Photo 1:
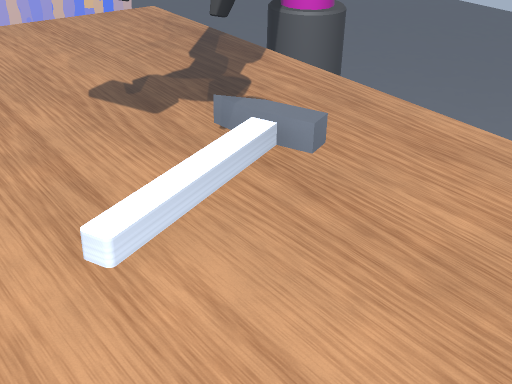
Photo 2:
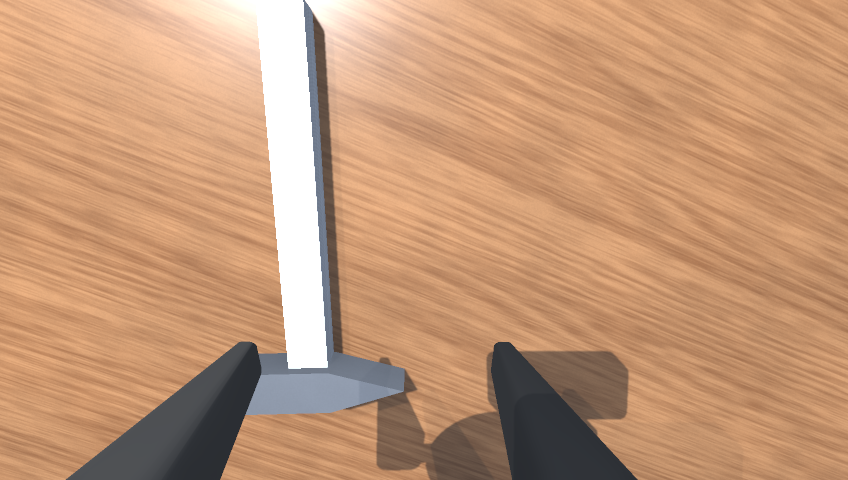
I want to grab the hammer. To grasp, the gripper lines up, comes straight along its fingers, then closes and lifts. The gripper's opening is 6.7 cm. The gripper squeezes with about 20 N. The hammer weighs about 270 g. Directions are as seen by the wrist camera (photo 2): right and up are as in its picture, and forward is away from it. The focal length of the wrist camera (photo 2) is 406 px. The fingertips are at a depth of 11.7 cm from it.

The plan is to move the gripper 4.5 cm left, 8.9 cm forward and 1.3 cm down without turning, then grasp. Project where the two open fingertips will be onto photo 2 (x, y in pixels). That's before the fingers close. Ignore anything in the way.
(242, 331) and (375, 332)

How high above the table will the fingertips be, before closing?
0.7 cm

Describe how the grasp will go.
It's held firmly, and lifts cleanly.

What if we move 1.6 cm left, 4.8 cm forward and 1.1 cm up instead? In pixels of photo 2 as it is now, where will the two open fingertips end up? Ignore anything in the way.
(267, 294) and (432, 295)

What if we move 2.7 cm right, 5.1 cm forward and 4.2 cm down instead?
(375, 423) and (537, 422)
